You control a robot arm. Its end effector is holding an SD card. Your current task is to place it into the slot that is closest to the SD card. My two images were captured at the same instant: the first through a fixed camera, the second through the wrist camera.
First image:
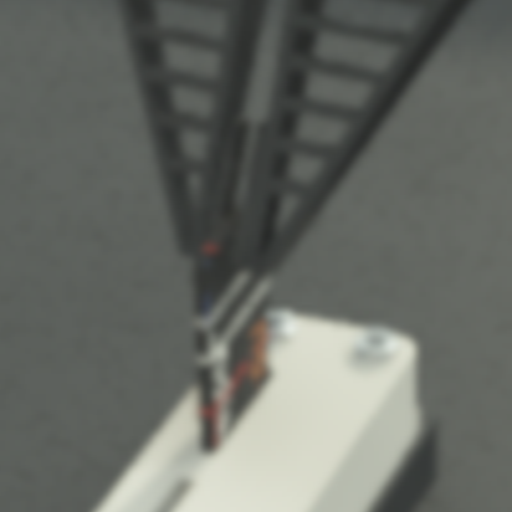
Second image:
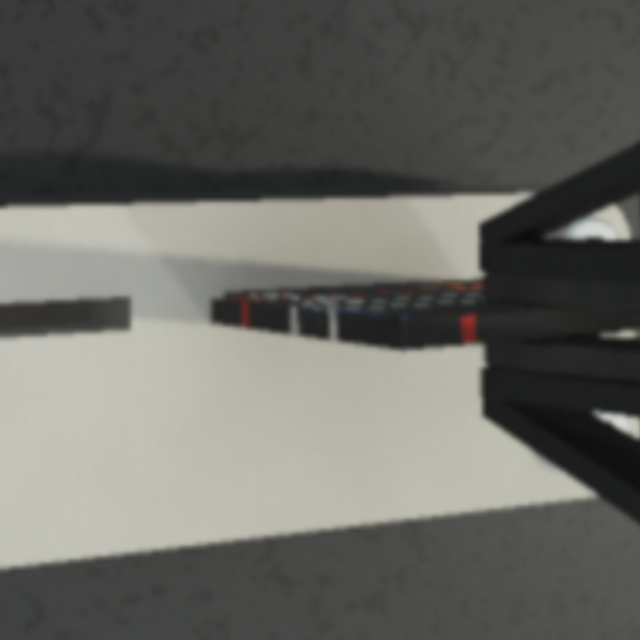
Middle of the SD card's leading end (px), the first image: (235, 413)
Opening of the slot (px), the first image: (239, 409)
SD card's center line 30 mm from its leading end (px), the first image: (229, 236)
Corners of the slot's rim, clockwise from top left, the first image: (261, 367), (278, 370), (217, 452), (200, 449)
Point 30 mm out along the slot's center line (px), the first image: (231, 231)
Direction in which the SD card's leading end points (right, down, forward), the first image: [0.09, 0.92, 0.38]
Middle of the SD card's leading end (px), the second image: (342, 301)
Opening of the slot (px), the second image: (359, 300)
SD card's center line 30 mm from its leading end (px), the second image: (548, 319)
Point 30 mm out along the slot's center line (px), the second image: (570, 310)
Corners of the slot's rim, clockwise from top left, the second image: (223, 291), (483, 278), (484, 309), (225, 325)
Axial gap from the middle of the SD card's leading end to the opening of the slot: 0.3 mm
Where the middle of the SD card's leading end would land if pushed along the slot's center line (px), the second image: (341, 301)
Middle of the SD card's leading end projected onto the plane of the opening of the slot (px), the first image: (235, 414)
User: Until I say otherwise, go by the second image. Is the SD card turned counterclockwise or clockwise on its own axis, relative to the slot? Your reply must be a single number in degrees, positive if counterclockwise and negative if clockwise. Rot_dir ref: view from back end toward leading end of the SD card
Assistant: 1
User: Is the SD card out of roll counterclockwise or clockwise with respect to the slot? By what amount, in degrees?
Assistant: Counterclockwise, 1°
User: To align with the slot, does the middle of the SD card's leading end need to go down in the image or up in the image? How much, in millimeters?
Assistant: Up, 0.1 mm
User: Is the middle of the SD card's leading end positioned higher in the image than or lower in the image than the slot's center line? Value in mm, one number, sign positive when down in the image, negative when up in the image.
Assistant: 0.1
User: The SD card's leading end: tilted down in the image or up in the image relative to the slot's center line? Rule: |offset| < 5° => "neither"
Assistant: neither
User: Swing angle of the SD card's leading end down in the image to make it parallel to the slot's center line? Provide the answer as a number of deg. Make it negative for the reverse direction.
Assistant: 1
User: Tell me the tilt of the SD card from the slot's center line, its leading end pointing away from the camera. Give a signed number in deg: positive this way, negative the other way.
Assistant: 0
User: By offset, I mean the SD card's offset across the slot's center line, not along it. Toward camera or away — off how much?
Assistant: 1.7 mm toward the camera.
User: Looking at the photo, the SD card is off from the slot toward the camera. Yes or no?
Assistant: Yes
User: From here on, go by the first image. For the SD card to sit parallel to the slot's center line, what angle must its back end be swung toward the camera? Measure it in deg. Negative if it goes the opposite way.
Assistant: -1
